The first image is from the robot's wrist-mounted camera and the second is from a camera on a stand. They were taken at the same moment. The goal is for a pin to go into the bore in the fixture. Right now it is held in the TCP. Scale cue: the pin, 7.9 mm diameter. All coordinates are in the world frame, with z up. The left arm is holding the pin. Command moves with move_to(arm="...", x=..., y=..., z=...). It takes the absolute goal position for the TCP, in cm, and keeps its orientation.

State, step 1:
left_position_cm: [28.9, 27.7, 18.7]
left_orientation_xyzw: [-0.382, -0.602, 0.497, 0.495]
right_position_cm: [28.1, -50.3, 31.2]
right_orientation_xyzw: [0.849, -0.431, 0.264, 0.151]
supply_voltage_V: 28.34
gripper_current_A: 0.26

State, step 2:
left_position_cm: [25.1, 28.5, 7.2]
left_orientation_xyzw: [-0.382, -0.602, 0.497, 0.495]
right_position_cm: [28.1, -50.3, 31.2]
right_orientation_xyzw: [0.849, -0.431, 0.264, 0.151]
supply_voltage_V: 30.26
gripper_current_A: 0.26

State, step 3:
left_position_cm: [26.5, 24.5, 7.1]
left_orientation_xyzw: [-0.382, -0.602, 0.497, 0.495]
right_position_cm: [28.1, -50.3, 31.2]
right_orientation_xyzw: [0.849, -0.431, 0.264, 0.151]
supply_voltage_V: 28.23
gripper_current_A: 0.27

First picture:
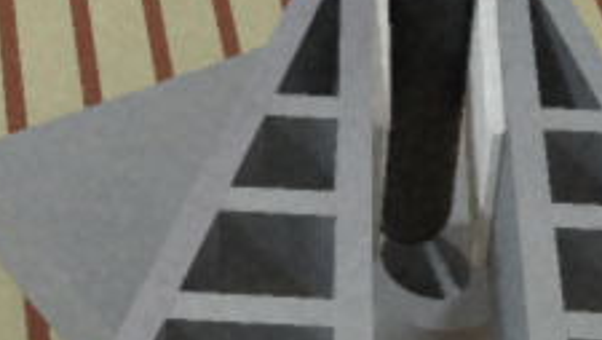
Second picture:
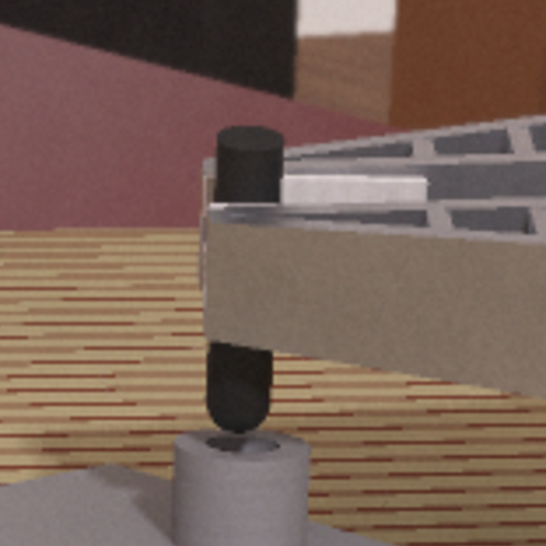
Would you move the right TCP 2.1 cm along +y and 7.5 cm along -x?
move_to(arm="right", x=20.6, y=-48.2, z=31.2)

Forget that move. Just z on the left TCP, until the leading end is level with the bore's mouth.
move_to(arm="left", x=26.5, y=24.5, z=6.9)
